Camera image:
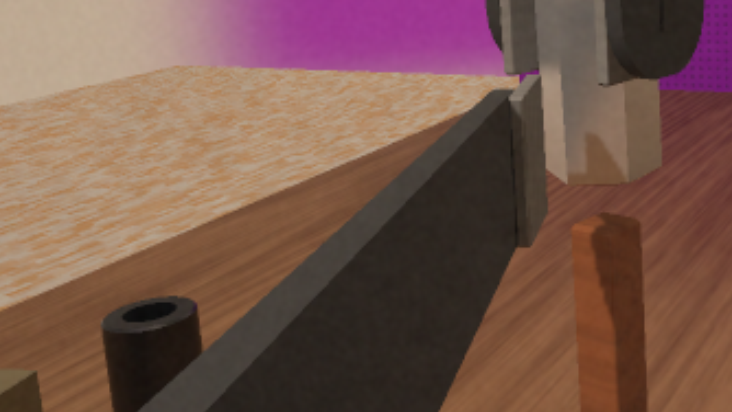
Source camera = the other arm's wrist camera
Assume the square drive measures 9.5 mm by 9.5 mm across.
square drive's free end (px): x=605, y=220
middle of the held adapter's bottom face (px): x=604, y=168
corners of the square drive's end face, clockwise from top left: x=575, y=223, x=603, y=211, x=636, y=218, x=609, y=230
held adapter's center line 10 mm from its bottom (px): x=601, y=116
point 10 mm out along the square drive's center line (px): x=603, y=168
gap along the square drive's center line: 10.0 mm
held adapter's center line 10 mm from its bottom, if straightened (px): x=601, y=115
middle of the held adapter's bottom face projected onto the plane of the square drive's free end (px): x=606, y=221

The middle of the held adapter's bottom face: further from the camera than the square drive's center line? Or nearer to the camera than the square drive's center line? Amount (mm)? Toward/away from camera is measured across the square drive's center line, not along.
0.1 mm nearer

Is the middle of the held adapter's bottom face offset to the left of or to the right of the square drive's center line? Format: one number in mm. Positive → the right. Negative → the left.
0.1

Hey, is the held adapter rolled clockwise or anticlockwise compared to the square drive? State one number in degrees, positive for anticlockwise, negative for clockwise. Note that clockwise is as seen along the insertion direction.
-27

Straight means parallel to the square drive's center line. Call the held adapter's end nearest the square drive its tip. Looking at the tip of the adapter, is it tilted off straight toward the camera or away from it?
Away

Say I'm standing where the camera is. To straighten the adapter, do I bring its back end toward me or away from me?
Away
